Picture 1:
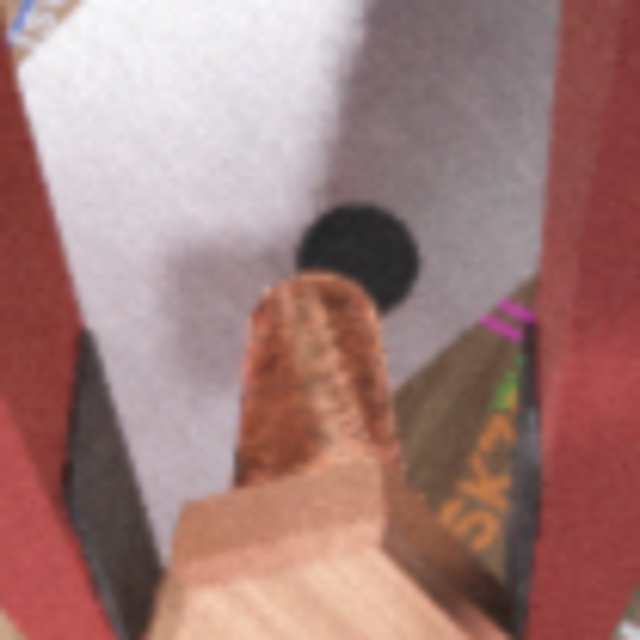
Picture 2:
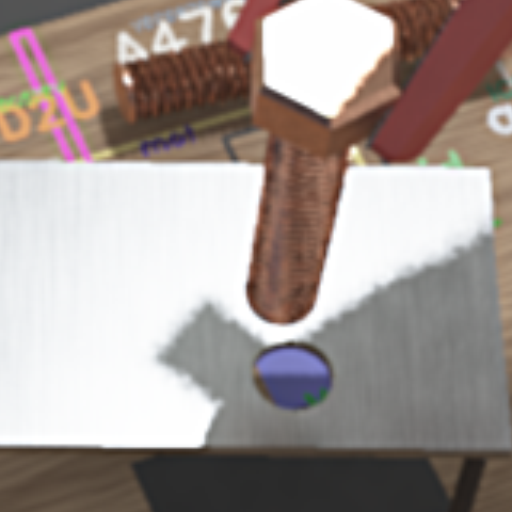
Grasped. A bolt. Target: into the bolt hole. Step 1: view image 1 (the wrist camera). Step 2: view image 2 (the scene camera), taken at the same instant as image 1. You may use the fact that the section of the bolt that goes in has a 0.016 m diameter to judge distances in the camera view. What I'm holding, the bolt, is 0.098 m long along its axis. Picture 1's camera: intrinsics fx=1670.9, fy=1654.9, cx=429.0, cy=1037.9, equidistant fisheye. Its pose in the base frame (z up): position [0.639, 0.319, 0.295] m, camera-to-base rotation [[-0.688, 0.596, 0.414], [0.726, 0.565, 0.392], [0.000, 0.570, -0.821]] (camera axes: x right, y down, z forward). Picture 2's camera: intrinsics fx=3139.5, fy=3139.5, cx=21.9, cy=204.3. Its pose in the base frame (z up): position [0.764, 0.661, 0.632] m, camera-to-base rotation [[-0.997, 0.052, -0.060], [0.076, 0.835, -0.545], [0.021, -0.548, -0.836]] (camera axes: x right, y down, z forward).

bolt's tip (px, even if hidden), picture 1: (314, 331)
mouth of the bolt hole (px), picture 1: (357, 263)
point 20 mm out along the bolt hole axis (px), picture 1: (351, 284)
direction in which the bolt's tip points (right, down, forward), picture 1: [-0.07, -0.64, 0.77]
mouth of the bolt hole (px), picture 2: (292, 374)
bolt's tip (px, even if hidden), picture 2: (281, 294)
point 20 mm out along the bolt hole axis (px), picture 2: (301, 326)
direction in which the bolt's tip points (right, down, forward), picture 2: [-0.01, 0.45, 0.89]
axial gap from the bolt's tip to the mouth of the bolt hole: 32.9 mm
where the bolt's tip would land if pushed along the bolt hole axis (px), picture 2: (266, 375)
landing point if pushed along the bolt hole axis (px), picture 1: (330, 290)
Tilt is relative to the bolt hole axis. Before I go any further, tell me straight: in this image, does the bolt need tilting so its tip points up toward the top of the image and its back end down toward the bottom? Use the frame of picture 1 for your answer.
No
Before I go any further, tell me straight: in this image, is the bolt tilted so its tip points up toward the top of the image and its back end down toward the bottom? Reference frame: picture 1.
Yes
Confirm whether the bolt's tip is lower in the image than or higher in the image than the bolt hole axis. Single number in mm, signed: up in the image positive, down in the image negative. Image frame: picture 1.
-3.9
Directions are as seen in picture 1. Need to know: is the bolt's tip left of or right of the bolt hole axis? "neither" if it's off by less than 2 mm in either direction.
left
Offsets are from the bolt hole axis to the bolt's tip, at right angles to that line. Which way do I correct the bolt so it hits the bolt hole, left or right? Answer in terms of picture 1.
right
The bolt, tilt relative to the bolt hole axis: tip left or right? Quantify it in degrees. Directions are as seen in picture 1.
left, 4 degrees
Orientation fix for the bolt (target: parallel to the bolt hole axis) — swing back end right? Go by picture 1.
no
